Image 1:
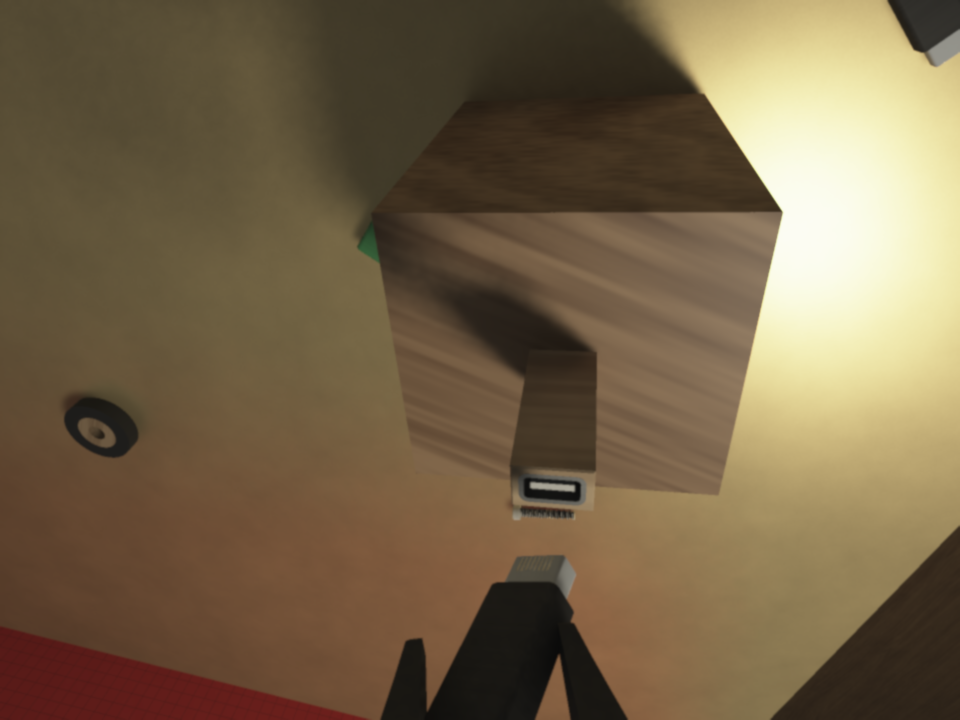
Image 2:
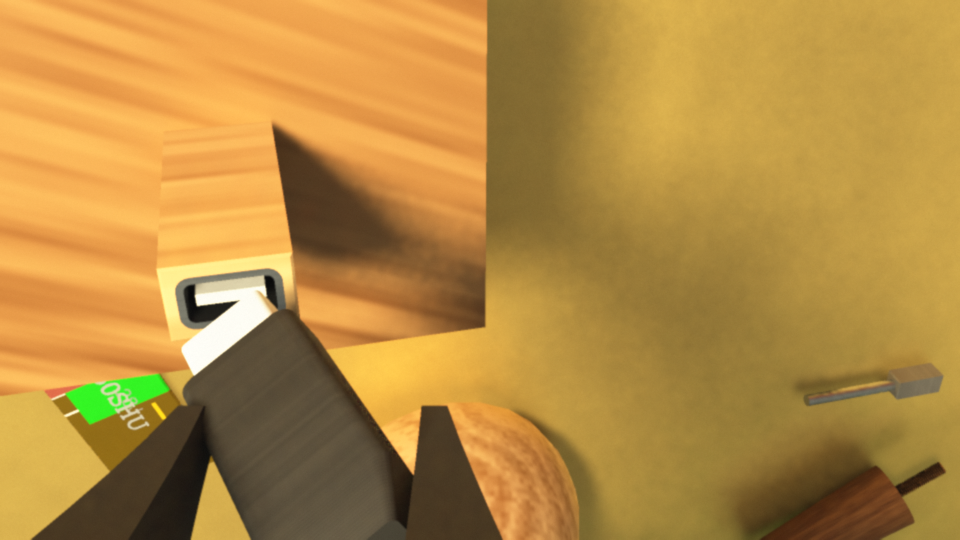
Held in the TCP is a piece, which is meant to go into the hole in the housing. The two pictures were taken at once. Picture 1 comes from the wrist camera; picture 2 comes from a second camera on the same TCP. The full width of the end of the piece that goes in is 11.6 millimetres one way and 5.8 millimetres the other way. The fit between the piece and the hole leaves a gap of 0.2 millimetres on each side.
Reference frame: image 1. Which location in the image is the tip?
(545, 565)
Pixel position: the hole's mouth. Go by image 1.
(552, 489)
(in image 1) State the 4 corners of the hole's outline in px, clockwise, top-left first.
(523, 477), (581, 481), (580, 502), (523, 497)
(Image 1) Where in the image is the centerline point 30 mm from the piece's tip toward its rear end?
(482, 711)
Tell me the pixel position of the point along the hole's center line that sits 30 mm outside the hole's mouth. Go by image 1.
(540, 619)
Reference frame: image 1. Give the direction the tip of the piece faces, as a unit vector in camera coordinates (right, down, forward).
[0.42, -0.53, 0.74]
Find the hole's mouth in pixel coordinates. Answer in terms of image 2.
(231, 299)
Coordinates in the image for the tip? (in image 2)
(231, 330)
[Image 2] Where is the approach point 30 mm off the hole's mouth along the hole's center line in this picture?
(240, 447)
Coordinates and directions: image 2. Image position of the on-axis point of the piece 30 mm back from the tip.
(324, 489)
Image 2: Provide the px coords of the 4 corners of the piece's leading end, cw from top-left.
(178, 347), (256, 286), (282, 314), (207, 374)
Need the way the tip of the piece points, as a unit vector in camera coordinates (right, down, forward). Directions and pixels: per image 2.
[-0.49, -0.48, 0.73]
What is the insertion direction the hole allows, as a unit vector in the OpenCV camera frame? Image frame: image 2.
[-0.24, -0.52, 0.82]
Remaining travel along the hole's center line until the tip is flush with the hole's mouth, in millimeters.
15.0 mm
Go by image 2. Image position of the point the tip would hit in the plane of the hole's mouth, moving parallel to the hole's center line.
(227, 266)
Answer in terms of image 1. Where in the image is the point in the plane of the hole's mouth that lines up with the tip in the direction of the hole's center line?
(551, 506)
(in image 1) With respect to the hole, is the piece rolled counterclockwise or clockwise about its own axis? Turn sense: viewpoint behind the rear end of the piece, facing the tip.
counterclockwise
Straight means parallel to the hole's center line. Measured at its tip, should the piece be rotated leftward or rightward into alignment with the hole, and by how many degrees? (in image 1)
Leftward, 15°
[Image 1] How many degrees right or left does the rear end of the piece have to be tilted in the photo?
15° right.
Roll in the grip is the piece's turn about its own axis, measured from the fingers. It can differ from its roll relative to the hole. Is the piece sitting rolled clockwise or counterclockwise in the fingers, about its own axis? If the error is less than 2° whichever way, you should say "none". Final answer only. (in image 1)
counterclockwise
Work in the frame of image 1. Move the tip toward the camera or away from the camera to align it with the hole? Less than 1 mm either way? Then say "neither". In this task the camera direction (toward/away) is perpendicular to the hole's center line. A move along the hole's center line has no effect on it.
toward
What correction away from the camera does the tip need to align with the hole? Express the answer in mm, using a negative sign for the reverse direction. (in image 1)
-5.3
